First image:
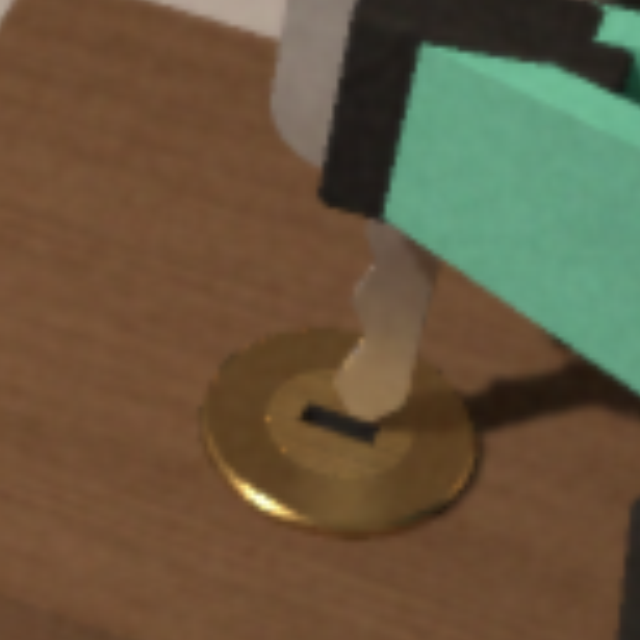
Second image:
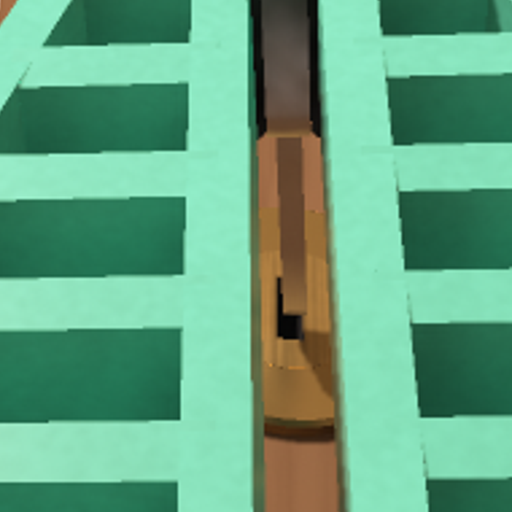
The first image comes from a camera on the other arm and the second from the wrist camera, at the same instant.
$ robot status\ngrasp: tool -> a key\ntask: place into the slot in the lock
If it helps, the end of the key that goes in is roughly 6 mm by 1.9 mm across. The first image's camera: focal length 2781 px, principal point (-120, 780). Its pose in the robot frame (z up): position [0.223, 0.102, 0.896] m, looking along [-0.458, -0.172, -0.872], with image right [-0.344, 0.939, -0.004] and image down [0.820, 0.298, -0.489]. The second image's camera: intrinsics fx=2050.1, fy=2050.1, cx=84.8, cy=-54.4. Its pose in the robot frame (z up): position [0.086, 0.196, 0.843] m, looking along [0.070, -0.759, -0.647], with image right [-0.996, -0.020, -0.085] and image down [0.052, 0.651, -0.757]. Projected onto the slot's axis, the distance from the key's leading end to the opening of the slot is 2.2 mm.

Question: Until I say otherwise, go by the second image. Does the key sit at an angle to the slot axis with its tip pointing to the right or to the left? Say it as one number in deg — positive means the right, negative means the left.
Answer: 7
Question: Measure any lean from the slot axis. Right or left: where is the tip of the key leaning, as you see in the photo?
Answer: right
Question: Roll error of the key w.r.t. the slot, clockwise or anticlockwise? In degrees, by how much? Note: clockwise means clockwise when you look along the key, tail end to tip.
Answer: anticlockwise, 1°
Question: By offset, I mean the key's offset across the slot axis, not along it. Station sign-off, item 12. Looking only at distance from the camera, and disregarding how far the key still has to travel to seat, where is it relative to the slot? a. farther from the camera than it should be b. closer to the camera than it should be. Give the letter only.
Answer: b
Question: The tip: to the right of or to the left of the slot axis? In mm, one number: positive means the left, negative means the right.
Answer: -0.4
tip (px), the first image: (364, 409)
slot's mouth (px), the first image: (339, 423)
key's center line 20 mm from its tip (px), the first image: (401, 247)
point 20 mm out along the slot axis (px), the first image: (386, 242)
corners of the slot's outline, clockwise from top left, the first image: (306, 402), (380, 426), (372, 444), (298, 419)
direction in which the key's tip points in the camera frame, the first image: [0.01, 0.49, 0.87]
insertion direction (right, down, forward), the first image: [-0.04, 0.58, 0.81]
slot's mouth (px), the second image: (289, 308)
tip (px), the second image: (294, 306)
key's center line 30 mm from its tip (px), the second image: (285, 28)
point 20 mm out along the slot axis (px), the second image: (317, 136)
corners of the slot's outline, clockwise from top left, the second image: (276, 276), (303, 278), (303, 340), (276, 338)
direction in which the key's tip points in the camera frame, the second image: [0.09, 0.76, 0.64]
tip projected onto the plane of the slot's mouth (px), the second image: (292, 324)
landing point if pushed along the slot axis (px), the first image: (359, 428)
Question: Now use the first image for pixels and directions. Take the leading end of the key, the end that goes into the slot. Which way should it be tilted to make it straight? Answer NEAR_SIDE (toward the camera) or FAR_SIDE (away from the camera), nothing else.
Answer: NEAR_SIDE
